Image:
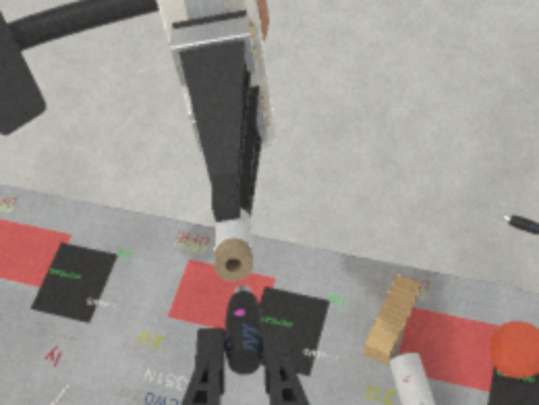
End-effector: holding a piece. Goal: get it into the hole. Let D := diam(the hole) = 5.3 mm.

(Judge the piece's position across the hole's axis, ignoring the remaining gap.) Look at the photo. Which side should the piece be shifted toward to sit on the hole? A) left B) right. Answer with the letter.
A
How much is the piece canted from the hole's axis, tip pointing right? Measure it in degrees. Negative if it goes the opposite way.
0
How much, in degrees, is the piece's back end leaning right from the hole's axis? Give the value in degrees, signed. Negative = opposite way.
0
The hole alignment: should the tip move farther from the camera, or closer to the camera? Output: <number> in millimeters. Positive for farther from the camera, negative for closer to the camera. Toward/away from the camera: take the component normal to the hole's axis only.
5
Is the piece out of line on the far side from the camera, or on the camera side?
On the camera side, 5 mm.
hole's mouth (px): (233, 265)
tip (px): (243, 291)
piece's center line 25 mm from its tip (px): (244, 349)
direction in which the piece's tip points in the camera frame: [-0.05, -0.61, 0.79]
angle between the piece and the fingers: 0°
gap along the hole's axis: 21 mm
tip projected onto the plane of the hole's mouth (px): (242, 251)
